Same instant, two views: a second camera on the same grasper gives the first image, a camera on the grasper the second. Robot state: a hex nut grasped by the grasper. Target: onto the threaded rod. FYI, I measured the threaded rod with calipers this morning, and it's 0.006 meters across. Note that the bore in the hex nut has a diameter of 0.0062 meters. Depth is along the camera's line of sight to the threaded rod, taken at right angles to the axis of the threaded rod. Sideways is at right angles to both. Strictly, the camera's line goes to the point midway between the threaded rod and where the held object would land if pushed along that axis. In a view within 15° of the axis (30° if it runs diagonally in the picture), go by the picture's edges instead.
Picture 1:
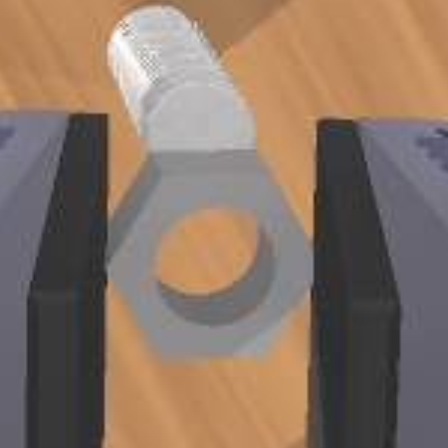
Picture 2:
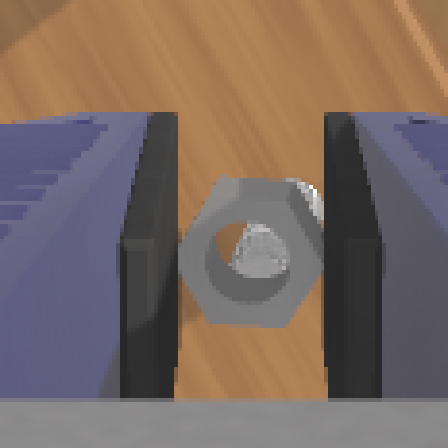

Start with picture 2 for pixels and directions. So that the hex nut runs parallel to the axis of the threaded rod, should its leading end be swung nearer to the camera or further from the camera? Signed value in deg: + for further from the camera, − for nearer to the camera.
0.7
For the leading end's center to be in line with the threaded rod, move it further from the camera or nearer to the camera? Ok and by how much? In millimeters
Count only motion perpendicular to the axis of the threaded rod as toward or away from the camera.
Further, 5 mm
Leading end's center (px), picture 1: (200, 237)
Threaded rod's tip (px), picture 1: (200, 135)
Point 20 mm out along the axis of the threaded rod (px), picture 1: (261, 251)
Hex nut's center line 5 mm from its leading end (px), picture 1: (215, 266)
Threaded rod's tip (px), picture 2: (259, 292)
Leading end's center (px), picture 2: (257, 238)
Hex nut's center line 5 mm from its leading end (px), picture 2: (247, 262)
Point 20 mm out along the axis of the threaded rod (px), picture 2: (217, 405)
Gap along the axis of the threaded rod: 2 mm
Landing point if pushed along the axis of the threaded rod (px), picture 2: (261, 229)
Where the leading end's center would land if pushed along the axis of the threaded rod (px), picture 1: (195, 226)
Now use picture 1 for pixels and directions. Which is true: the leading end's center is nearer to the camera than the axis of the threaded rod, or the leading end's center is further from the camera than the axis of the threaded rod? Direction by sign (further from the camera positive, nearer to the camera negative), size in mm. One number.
4
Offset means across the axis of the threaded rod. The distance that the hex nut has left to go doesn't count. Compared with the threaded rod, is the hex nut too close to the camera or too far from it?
Too far
